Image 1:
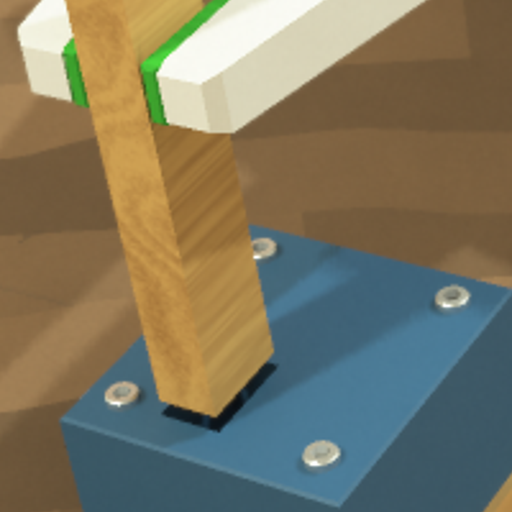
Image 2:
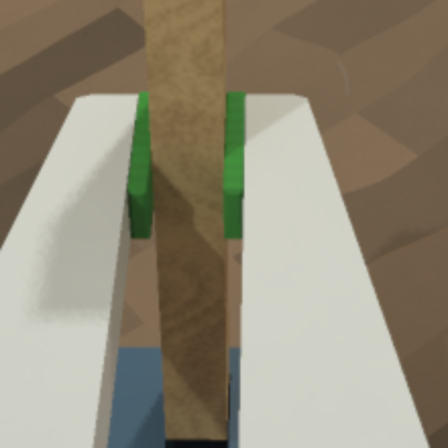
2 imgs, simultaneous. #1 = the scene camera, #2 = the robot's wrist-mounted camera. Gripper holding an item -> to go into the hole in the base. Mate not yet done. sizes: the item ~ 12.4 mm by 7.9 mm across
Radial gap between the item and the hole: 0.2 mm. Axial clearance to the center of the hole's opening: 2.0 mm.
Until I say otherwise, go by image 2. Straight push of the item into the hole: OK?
Yes. It's lined up and straight, so push it straight in.
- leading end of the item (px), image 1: (217, 376)
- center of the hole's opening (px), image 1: (220, 389)
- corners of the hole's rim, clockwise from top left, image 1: (221, 349), (279, 365), (219, 432), (160, 414)
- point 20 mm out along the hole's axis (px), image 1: (190, 251)
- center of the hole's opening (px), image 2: (198, 410)
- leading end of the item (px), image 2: (198, 400)
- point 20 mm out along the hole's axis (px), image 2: (194, 304)
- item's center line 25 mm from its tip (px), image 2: (194, 264)
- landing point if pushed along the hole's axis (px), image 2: (198, 410)
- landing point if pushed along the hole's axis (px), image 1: (220, 389)
